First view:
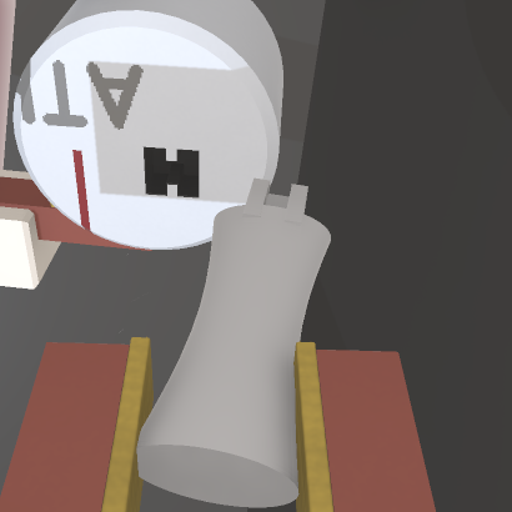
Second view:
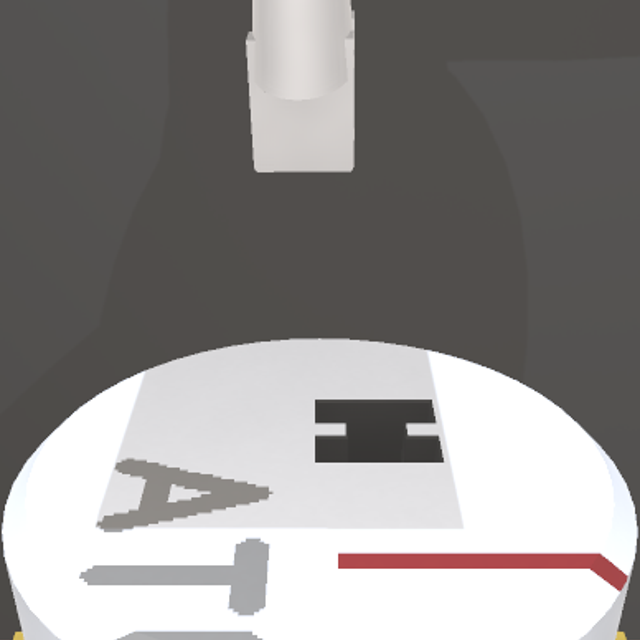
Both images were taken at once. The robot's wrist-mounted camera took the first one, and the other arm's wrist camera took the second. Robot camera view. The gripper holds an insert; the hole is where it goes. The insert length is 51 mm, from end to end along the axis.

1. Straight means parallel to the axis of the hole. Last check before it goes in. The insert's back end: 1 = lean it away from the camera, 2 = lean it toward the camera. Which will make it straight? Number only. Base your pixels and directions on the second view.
1
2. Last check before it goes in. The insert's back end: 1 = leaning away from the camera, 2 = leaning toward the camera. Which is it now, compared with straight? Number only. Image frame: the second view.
2
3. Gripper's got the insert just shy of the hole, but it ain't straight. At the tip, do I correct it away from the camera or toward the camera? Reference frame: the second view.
Toward
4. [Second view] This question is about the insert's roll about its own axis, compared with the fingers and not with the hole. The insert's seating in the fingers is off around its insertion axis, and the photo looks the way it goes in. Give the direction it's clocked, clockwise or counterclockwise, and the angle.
clockwise, 2°
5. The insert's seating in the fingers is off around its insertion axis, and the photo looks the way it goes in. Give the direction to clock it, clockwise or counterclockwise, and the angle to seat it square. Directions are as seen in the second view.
counterclockwise, 2°
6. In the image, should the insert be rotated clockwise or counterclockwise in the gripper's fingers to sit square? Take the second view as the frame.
counterclockwise
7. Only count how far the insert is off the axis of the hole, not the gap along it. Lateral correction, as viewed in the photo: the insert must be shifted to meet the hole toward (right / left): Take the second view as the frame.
Right
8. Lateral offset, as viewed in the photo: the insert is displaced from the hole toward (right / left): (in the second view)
Left
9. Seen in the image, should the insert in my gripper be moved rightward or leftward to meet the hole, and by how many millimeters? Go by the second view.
Rightward, 6 mm
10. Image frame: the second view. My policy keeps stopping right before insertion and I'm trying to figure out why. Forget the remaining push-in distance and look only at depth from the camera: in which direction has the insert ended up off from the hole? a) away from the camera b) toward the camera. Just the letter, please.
a
